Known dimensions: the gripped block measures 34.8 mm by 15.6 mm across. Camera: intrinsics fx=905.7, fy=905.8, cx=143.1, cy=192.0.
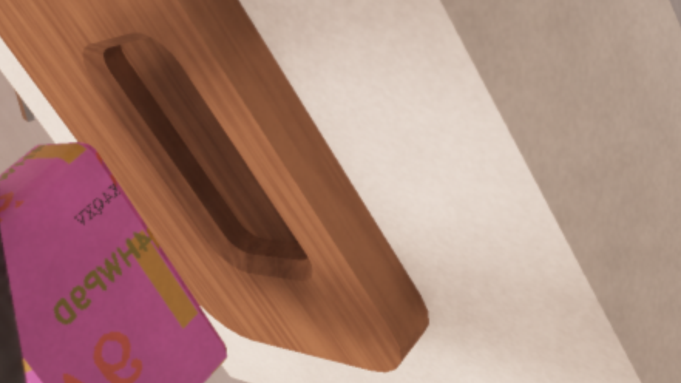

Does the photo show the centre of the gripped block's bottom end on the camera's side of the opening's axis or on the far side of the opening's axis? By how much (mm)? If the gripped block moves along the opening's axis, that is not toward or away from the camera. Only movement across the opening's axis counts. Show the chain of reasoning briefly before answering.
Leading end at (135, 248), opening at (196, 164)
Gap along the axis ≈ 14.5 mm
Pushed straight in, it lands at (206, 176)
Its miss has a component of 0.6 px away from the camera
Scale that way ≈ 3.26 px/mm
Offset = 0.6 / 3.26 = 0.2 mm
Answer: far side, 0.2 mm
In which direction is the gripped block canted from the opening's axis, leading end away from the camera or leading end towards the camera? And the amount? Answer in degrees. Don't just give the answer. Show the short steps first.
Leading end at (135, 248)
10 mm back along its center line: (80, 299)
If it were straight, that would be at (82, 302)
The difference has a component of 0.4 px towards the camera
At about 2.08 px/mm, that's 0.4 / 2.08 = 0.2 mm
Its rear end leans asin(0.2 / 10) = 1° that way, so its leading end points away from the camera
Answer: away, 1 degree
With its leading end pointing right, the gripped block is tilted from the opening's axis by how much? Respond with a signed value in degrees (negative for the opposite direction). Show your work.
Leading end at (135, 248)
10 mm back along its center line: (80, 299)
If it were straight, that would be at (82, 302)
The difference has a component of 3.4 px left
At about 8.05 px/mm, that's 3.4 / 8.05 = 0.4 mm
Its rear end leans asin(0.4 / 10) = 2° that way, so its leading end points right
Answer: +2
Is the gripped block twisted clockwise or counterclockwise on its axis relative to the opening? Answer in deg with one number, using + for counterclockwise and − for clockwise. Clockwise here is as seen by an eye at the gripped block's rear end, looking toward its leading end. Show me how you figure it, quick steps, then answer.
Across its leading end, its midline runs from (65, 144) to (199, 342)
Matched to the opening, that would run from (65, 144) to (199, 342)
So it's rolled about 0°
Answer: 0
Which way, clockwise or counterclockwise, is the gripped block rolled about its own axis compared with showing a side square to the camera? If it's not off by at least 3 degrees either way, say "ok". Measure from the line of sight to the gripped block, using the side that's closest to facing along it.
clockwise
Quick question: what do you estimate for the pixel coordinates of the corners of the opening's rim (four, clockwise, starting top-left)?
(85, 59), (155, 42), (309, 272), (228, 261)
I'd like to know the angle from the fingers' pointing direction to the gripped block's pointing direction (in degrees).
60 degrees
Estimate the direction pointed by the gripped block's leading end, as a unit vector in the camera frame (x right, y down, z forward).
[0.68, -0.61, 0.40]
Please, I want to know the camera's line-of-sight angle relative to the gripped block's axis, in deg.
69 degrees
